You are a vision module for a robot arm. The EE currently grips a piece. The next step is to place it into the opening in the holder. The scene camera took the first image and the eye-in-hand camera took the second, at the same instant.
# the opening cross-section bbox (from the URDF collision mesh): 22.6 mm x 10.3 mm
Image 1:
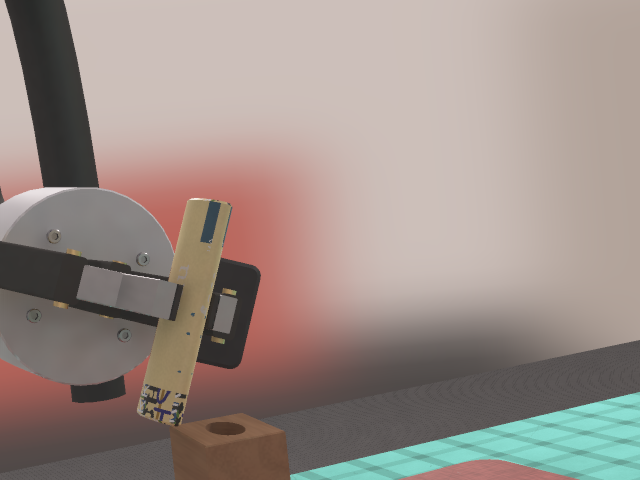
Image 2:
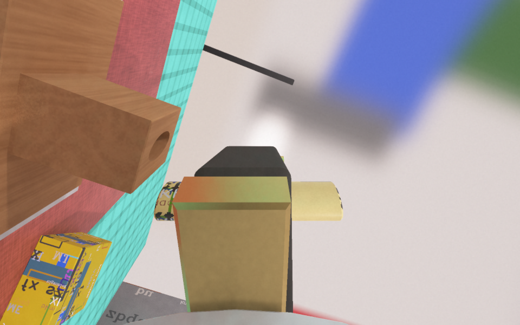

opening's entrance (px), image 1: (225, 428)
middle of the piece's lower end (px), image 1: (157, 419)
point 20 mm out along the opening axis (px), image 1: (217, 361)
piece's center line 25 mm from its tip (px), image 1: (178, 335)
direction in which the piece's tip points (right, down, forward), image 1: [-0.22, 0.97, -0.10]
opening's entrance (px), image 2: (160, 145)
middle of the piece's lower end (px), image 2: (162, 200)
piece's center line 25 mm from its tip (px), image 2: (229, 200)
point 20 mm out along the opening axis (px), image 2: (213, 164)
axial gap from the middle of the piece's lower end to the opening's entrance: 6 mm
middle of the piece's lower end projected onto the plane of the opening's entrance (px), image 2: (146, 194)
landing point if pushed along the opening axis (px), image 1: (160, 441)
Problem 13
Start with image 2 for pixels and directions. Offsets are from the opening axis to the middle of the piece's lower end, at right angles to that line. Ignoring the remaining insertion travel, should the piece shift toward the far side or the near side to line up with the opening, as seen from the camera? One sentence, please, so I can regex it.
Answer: It should shift toward the near side.
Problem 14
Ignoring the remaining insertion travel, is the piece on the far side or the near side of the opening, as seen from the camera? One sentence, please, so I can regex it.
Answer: It is on the far side.
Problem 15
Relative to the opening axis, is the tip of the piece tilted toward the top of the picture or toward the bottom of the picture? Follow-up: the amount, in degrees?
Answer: down, 19 deg
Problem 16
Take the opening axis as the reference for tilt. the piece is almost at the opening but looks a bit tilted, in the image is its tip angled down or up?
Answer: its tip is angled down.
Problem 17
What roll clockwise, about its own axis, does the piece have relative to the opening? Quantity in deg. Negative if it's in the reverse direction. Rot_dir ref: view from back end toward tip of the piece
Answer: -10
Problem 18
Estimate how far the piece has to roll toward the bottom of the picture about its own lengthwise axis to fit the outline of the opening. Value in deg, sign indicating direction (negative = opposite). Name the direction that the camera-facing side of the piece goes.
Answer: -10
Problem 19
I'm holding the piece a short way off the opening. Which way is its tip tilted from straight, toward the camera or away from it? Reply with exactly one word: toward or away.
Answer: away
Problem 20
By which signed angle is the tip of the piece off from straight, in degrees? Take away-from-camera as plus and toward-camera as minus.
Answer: +9°
